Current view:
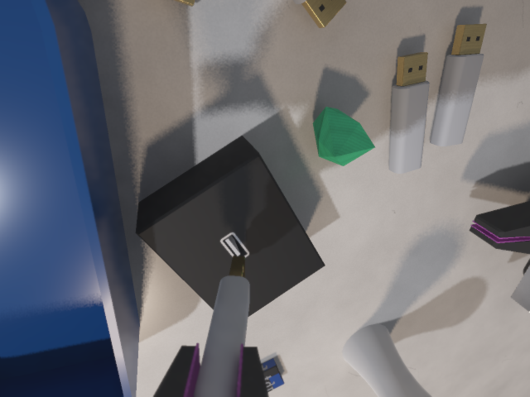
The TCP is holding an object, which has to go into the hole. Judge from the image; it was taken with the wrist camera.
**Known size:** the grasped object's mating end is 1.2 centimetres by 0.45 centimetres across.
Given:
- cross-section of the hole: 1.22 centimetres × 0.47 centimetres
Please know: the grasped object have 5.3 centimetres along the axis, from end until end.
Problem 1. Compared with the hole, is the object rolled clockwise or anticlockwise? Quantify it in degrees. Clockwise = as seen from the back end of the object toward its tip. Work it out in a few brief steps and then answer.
Across its tip, its midline runs from x=233, y=267 to x=245, y=268
Matched to the hole, that would run from x=234, y=270 to x=244, y=266
So it's rolled about 30° clockwise
Answer: Clockwise, 30 degrees
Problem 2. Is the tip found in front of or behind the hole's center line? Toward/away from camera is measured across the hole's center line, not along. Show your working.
Tip at x=239, y=268, hole at x=235, y=247
Gap along the axis ≈ 10.1 mm
Pushed straight in, it lands at x=233, y=252
Its miss has a component of 4.2 px away from the viewer
Scale that way ≈ 2.04 px/mm
Offset = 4.2 / 2.04 = 2.1 mm
Answer: Behind
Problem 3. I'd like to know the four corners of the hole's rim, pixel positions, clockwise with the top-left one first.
x=222, y=240, x=232, y=233, x=247, y=253, x=238, y=260
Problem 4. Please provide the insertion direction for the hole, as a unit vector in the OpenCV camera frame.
[-0.30, -0.42, 0.86]
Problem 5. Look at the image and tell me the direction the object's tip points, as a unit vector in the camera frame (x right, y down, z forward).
[0.04, -0.48, 0.88]
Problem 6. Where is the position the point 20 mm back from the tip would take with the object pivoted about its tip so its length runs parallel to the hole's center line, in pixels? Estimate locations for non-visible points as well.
x=253, y=306
